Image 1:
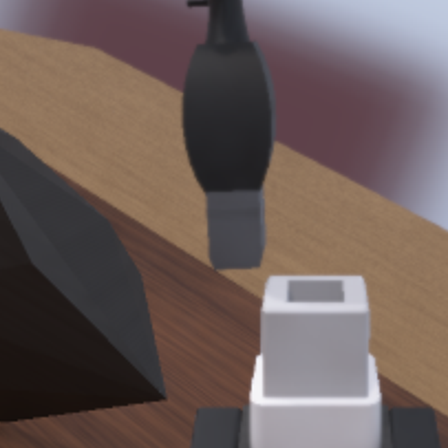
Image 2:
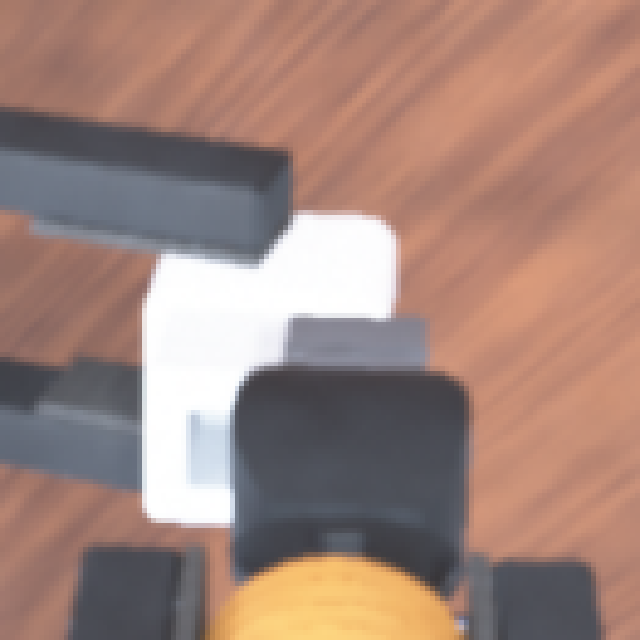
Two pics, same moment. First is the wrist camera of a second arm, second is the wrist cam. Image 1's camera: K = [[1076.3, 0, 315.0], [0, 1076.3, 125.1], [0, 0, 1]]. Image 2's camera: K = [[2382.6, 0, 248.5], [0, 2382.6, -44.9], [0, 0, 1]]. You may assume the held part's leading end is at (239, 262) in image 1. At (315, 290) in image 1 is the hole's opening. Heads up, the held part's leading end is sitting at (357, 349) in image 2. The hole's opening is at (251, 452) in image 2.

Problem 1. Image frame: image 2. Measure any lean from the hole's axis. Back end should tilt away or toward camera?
away
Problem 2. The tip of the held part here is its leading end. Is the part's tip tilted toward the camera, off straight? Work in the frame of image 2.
No.
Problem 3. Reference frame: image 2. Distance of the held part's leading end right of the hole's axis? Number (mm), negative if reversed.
6.7
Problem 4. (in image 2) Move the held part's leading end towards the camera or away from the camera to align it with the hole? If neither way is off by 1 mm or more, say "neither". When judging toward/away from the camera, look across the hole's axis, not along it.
away
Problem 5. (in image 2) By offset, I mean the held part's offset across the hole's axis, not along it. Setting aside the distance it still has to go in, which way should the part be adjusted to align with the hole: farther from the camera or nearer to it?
Farther
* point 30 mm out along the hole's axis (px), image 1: (315, 56)
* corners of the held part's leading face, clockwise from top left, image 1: (220, 256), (262, 254), (259, 268), (214, 270)
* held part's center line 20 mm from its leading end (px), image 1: (231, 114)
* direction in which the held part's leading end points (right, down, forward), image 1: [0.04, 1.00, 0.09]
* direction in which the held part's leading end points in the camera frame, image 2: [0.07, -0.28, 0.96]
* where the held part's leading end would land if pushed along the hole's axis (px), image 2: (358, 338)
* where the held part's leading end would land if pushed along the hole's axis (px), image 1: (239, 275)
